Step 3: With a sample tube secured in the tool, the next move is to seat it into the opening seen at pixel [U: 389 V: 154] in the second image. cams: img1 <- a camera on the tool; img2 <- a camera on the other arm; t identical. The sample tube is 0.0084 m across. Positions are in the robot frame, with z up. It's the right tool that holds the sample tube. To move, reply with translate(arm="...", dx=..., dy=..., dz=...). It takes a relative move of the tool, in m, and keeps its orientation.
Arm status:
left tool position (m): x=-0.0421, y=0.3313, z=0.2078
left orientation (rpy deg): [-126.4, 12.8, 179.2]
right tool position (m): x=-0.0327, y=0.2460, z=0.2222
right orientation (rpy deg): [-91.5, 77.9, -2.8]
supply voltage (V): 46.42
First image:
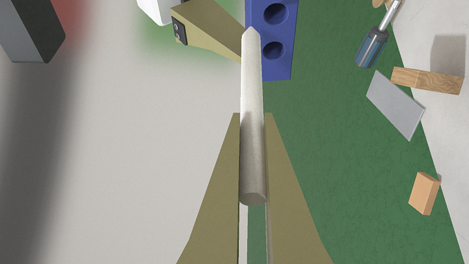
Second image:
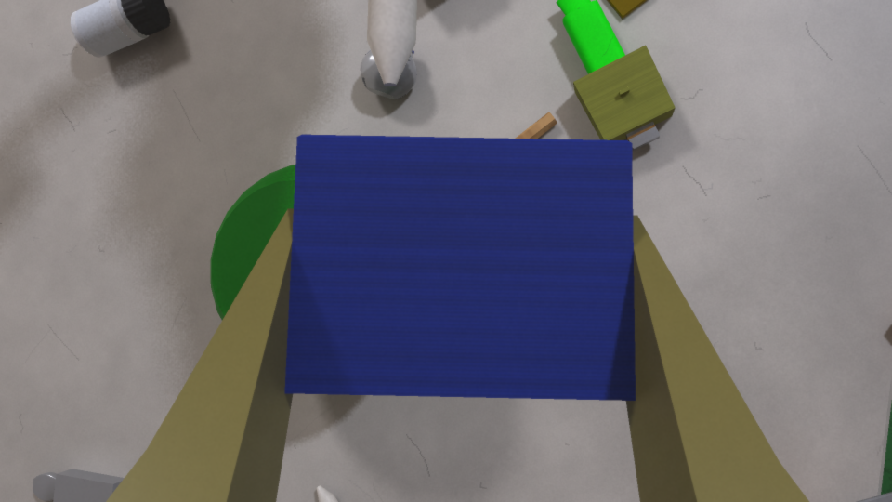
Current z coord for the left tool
0.2078 m

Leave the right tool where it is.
translate(arm="right", dx=0.0000, dy=0.0000, dz=0.0000)
